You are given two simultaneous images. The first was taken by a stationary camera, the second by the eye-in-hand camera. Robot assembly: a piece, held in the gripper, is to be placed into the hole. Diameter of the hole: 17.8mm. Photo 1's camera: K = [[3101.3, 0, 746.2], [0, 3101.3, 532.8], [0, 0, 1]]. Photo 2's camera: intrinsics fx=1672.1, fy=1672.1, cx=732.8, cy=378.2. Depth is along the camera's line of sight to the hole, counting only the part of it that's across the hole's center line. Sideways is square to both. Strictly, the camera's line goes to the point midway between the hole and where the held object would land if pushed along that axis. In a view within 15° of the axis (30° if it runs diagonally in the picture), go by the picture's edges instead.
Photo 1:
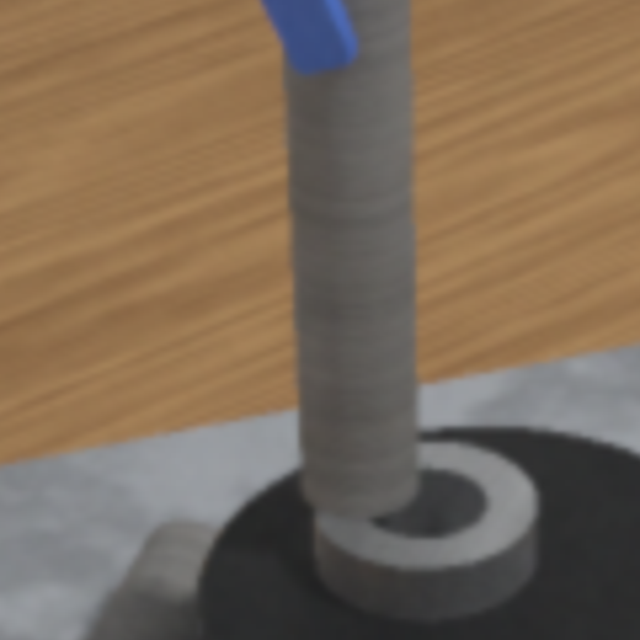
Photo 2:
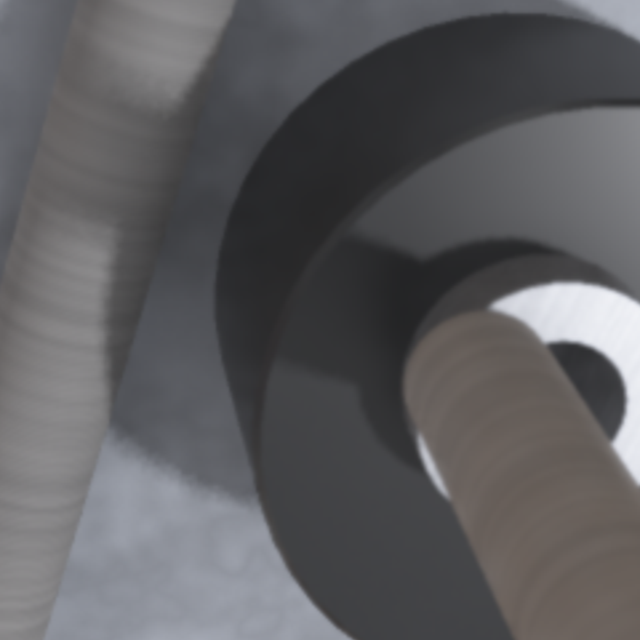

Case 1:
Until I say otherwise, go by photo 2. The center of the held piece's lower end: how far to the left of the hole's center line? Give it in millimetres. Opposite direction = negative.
5.5
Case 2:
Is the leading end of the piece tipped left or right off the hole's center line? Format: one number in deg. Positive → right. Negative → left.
0.0
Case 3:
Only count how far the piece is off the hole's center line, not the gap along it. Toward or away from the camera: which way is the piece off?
Toward the camera
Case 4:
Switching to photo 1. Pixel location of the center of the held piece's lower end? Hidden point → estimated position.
[360, 484]
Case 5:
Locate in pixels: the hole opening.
[425, 502]
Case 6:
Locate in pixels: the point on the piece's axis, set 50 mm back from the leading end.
[351, 176]
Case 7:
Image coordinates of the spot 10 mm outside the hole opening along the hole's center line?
[424, 444]
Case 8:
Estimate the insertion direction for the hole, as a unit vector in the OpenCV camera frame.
[-0.04, 0.82, 0.58]
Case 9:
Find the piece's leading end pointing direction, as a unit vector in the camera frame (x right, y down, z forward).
[-0.05, 0.81, 0.58]
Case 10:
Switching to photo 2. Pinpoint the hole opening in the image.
[554, 411]
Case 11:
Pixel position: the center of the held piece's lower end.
[478, 379]
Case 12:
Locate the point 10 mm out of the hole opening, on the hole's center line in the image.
[579, 450]
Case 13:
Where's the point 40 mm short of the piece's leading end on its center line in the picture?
[582, 565]
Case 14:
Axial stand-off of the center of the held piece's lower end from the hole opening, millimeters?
0.2 mm
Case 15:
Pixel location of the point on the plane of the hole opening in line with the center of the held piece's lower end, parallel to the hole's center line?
[477, 378]
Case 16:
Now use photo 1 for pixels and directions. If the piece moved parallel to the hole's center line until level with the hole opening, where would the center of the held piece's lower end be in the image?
[360, 486]
